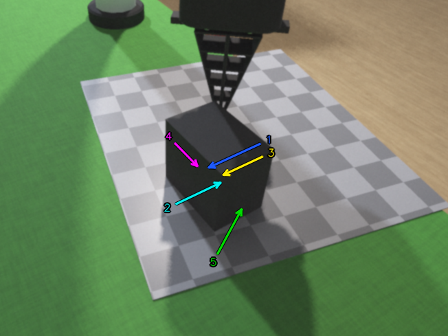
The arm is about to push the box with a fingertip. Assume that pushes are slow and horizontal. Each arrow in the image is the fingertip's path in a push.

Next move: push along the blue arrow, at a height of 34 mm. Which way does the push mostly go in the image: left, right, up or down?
left

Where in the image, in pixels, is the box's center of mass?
[214, 164]

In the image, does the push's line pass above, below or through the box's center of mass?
Through it

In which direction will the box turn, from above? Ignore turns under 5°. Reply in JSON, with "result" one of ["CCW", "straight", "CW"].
{"result": "straight"}
